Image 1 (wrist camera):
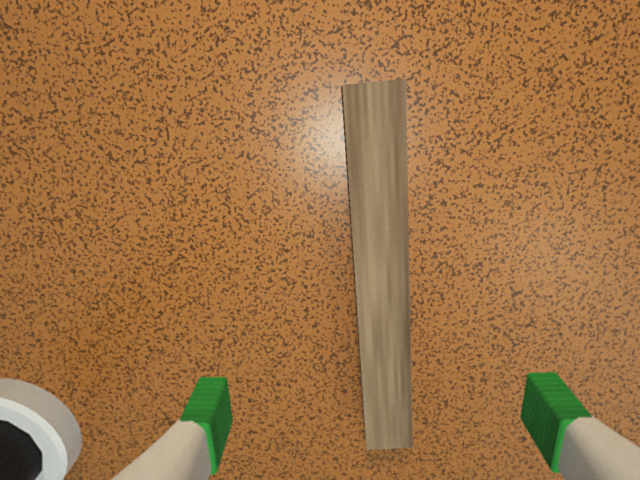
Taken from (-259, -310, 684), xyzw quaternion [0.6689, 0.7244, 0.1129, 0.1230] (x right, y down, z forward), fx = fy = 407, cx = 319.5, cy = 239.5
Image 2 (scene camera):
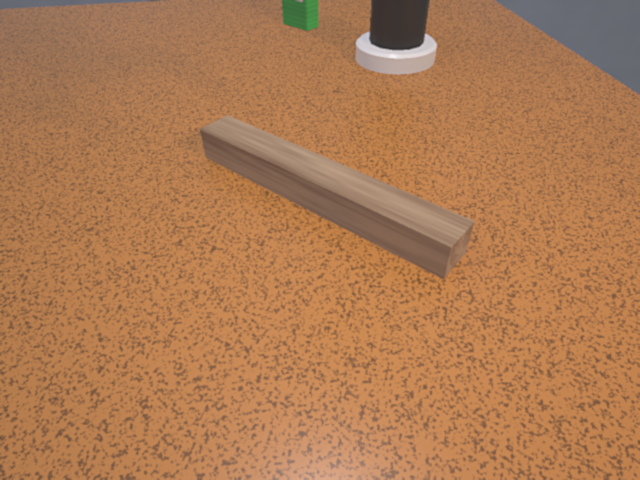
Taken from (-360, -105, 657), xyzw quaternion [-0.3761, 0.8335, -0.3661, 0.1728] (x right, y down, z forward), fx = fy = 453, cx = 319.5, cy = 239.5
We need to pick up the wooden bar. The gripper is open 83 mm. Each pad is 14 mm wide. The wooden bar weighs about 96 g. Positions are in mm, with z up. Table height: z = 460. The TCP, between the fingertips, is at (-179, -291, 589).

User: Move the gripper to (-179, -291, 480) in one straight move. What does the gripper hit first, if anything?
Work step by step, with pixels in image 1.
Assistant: Path of the gripper's tip: (374, 397) to (354, 257)
Height above the table: 129 mm to 20 mm
Nothing is in the way.
Answer: Nothing
